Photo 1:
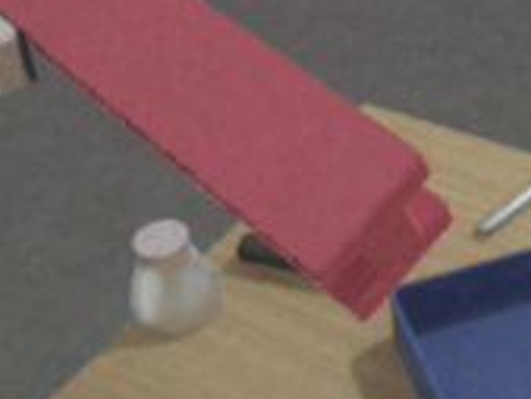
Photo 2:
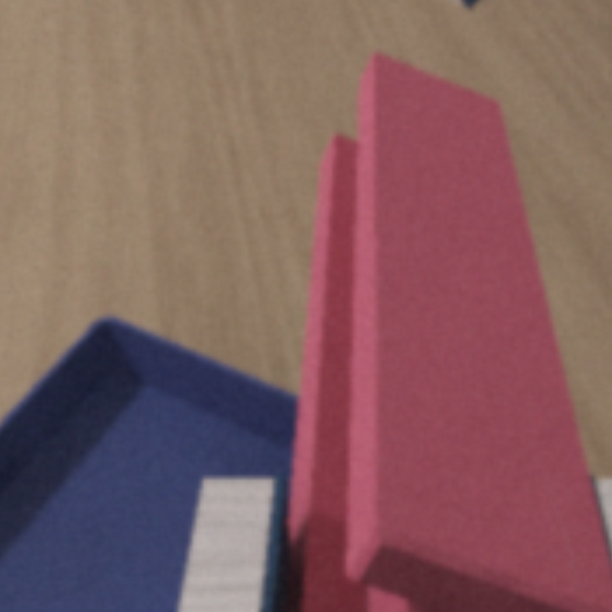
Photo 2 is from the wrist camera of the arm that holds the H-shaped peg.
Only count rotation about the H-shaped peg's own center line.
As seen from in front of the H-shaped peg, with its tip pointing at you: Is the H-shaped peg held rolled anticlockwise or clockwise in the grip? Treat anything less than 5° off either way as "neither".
anticlockwise
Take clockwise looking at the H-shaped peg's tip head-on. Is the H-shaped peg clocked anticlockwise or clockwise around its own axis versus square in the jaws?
anticlockwise
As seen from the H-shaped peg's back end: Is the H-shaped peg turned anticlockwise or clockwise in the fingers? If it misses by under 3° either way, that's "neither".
clockwise
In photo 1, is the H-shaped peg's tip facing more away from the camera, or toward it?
toward
